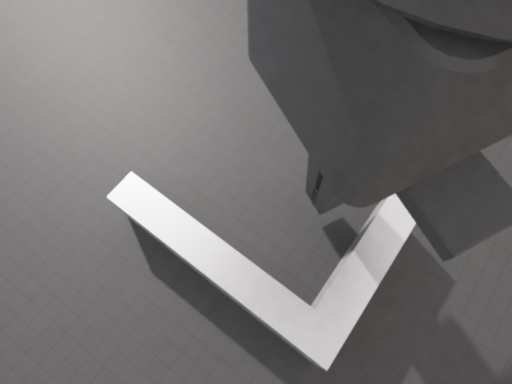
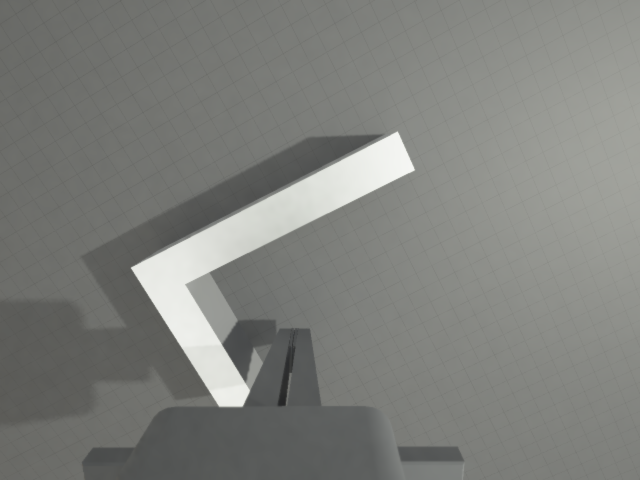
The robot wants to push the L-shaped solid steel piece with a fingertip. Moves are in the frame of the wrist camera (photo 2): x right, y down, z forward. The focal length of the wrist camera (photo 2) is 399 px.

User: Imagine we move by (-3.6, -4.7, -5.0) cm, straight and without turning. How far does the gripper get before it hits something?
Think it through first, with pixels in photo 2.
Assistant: Path of the gripper's tip: (295, 339) to (178, 234)
Height above the table: 1.3 cm to 5.0 cm
Nothing is in the way.
Answer: All the way
